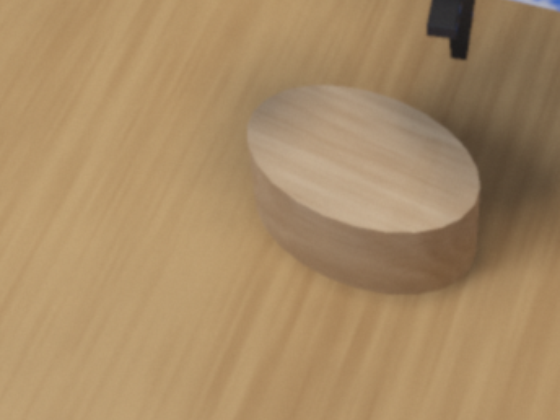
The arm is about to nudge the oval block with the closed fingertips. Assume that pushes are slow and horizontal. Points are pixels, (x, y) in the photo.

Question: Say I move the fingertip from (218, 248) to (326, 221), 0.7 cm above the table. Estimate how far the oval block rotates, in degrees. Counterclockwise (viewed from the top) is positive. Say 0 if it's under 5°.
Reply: 0
